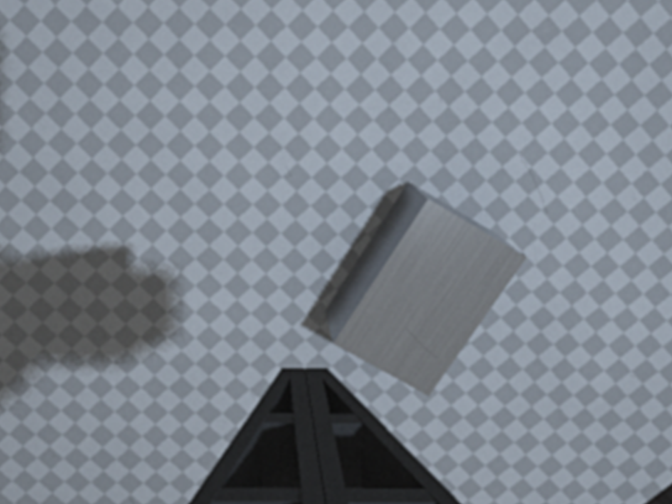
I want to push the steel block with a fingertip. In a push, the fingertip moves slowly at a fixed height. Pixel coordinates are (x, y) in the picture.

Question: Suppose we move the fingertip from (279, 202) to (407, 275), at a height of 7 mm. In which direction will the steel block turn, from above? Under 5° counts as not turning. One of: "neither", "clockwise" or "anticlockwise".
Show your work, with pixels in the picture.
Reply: In the picture, it goes mostly right.
The center of mass is at (418, 285). Projected to the push's height, it's at (412, 276).
The push's line passes through the center of mass.
Pushing right, through the center of mass, slides it with almost no turn.
Answer: neither
